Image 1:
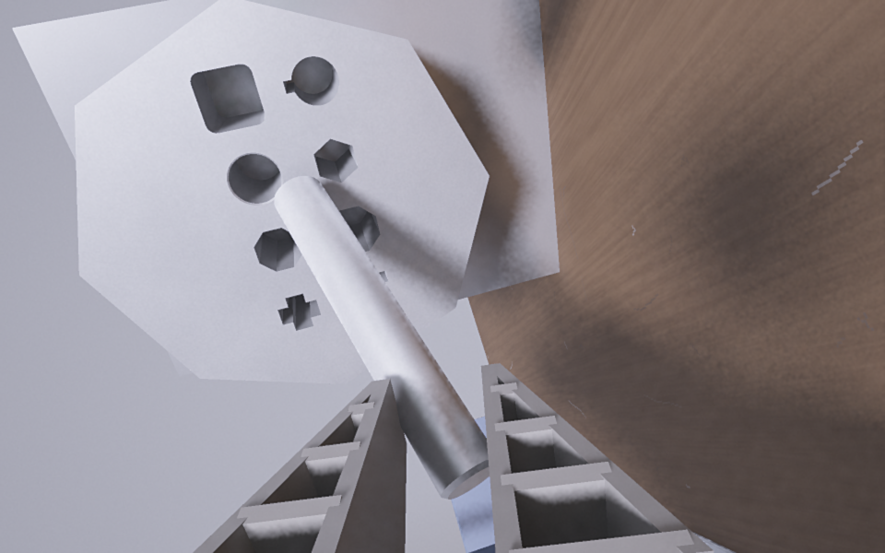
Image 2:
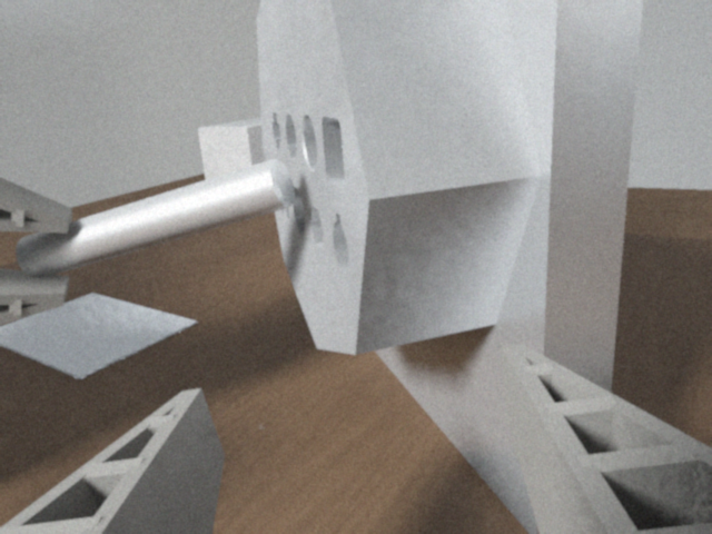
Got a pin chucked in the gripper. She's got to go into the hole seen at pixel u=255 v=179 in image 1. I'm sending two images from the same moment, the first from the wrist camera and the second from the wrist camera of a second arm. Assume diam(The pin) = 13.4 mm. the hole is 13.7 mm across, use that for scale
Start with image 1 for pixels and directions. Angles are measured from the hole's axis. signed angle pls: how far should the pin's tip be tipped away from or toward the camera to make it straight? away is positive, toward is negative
+24°

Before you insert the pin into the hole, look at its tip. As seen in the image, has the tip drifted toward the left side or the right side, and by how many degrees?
The left side, 23 degrees

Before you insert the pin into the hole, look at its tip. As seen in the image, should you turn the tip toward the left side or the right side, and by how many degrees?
The right side, 23 degrees

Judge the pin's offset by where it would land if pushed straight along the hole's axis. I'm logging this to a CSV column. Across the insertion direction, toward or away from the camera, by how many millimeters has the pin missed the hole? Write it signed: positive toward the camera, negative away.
-0.9

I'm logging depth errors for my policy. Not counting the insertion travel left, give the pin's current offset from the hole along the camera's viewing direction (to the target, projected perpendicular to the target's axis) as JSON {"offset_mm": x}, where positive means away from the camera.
{"offset_mm": 0.9}

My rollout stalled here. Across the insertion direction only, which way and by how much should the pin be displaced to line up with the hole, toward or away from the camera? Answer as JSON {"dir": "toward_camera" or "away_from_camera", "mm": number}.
{"dir": "toward_camera", "mm": 0.9}

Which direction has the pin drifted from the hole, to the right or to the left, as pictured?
It has drifted to the right.

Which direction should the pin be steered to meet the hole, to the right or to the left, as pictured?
It should be steered to the left.

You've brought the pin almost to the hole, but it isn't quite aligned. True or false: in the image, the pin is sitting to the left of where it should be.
False
